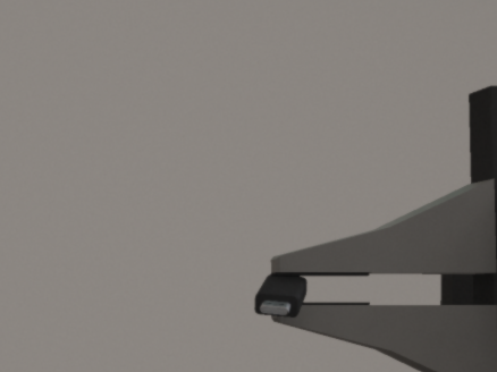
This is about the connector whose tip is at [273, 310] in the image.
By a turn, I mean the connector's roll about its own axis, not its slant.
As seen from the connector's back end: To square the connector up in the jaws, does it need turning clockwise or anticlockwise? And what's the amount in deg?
clockwise, 5°

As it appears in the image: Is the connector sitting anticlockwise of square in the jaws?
no
